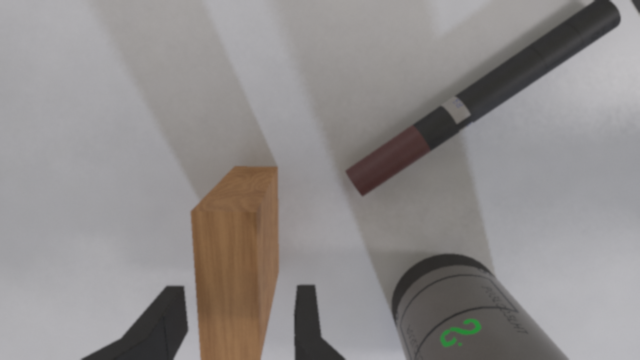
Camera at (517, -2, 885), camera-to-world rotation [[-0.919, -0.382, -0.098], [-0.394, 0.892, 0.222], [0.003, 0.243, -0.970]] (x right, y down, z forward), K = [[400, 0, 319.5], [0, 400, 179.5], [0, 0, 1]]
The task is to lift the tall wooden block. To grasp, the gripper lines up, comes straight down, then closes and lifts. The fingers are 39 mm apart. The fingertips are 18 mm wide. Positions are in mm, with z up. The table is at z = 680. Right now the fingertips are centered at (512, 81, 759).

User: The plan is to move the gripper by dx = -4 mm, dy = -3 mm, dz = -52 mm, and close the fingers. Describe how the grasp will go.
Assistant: A finger hits the tall wooden block on the way in.

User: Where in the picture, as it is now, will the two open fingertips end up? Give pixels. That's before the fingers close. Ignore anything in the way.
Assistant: (231, 246) and (313, 245)

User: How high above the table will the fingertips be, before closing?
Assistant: 27 mm

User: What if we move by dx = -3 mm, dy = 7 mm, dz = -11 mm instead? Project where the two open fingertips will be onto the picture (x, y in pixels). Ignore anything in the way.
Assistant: (196, 309) and (298, 308)

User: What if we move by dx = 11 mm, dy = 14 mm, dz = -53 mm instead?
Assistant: (190, 263) and (270, 262)

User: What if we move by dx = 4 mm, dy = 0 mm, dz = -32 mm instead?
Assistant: (202, 264) and (293, 263)

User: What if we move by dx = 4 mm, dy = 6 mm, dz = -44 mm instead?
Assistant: (204, 261) and (289, 261)

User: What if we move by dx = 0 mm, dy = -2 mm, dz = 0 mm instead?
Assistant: (188, 304) and (299, 303)

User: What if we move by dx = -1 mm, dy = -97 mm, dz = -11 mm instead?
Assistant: (294, 46) and (414, 45)

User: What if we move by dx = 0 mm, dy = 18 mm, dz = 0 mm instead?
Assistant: (171, 348) and (278, 347)
